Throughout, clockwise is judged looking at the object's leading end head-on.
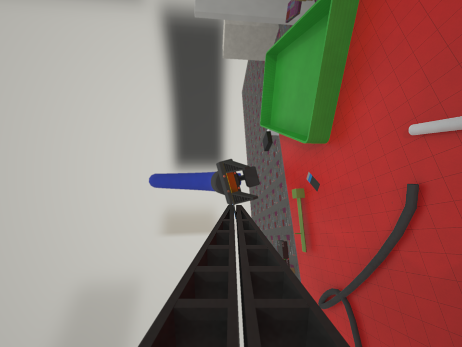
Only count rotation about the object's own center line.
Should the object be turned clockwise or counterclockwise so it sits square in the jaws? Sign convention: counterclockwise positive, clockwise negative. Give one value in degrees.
+12.2
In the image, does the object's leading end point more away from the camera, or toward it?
away
